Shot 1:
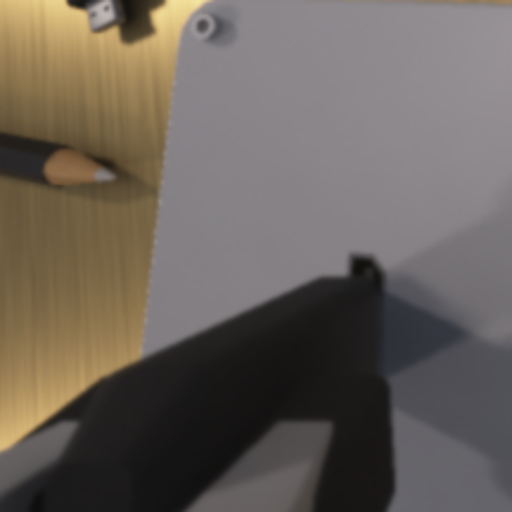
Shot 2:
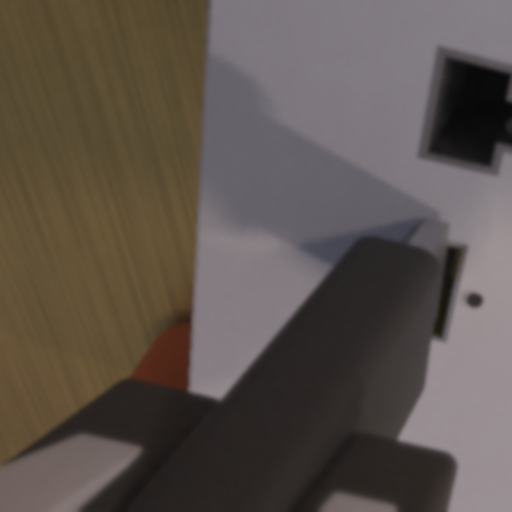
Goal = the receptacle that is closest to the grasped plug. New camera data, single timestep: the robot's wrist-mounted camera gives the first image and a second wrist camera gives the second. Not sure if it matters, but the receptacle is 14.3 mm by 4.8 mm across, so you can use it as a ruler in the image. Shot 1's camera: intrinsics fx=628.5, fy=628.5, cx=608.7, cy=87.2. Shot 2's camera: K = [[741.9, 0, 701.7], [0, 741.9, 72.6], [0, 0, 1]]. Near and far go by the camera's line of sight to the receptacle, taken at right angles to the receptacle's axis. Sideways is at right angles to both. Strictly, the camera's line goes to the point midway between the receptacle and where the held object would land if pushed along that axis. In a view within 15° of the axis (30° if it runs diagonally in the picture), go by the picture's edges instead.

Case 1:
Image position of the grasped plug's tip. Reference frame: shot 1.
x=368, y=336

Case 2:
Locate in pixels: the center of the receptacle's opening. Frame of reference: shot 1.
x=363, y=308

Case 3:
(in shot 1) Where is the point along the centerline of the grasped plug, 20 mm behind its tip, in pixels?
x=299, y=391

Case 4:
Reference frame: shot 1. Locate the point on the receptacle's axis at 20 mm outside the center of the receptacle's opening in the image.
x=277, y=352

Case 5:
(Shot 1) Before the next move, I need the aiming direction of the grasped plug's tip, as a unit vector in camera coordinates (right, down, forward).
[0.00, 0.09, 1.00]

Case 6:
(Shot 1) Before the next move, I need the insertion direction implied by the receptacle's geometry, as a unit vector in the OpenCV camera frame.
[0.10, 0.10, 0.99]

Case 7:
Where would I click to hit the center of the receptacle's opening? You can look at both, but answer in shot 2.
x=432, y=290

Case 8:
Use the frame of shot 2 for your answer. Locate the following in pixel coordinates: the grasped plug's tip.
x=425, y=265

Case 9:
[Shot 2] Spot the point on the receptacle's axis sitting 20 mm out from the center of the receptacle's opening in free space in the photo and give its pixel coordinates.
x=370, y=429

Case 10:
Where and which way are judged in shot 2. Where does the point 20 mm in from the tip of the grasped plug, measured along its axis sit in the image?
x=339, y=396

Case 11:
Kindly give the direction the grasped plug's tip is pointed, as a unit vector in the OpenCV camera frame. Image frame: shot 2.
[0.06, -0.37, 0.93]

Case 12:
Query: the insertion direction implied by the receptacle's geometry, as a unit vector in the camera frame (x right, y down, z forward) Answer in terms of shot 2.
[-0.04, -0.40, 0.91]

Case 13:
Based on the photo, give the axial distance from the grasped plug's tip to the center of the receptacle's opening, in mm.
0.4

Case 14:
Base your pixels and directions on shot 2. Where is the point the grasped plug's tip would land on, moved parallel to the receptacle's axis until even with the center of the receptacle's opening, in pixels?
x=426, y=263

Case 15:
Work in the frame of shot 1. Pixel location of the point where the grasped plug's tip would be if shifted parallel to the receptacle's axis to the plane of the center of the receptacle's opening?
x=369, y=335

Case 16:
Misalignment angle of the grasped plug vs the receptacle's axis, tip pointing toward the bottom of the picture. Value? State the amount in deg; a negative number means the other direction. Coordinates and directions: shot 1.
-3

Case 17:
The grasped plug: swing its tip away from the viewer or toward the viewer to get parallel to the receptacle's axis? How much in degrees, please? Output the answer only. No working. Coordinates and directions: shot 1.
5° toward

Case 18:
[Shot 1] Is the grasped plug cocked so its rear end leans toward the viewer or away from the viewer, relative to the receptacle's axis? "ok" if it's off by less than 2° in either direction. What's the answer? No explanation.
toward

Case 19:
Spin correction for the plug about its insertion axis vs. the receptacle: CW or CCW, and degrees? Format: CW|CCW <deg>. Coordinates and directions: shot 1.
CW 3
